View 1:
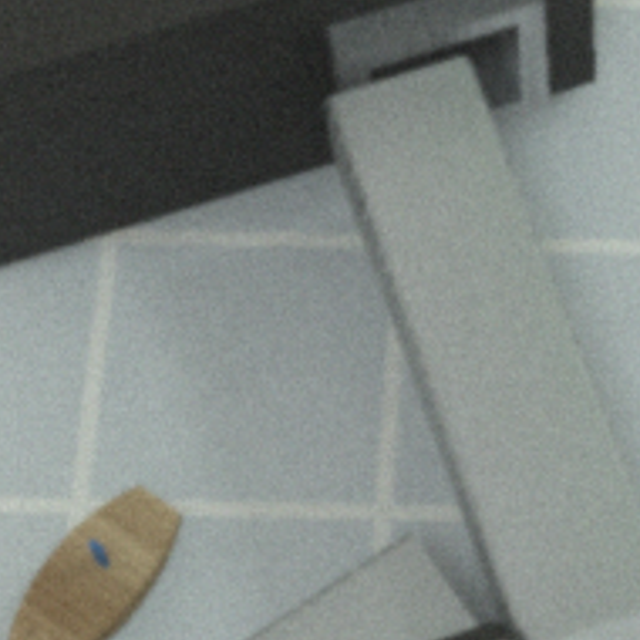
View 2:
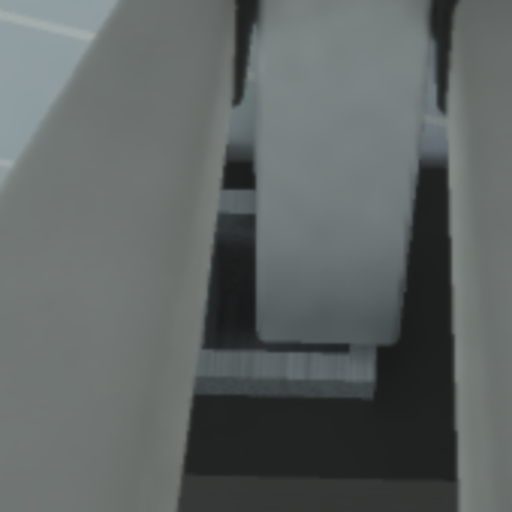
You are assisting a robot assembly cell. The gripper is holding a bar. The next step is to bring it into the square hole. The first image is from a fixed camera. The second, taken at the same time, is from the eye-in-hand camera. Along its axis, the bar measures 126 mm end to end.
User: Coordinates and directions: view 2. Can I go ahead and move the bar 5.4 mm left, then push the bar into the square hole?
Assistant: Yes. It's already straight, so go ahead.
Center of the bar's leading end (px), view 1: [402, 114]
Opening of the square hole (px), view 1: [448, 85]
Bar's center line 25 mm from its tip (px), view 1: [481, 324]
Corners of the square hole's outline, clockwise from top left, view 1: [369, 69], [517, 24], [523, 100], [381, 145]
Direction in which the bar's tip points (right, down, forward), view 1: [-0.36, -0.83, 0.43]
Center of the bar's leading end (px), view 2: [331, 274]
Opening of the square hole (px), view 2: [280, 281]
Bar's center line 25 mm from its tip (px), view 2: [337, 159]
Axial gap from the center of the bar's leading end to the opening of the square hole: 1.4 mm
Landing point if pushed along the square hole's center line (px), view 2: [330, 280]
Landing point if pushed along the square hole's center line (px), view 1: [397, 102]
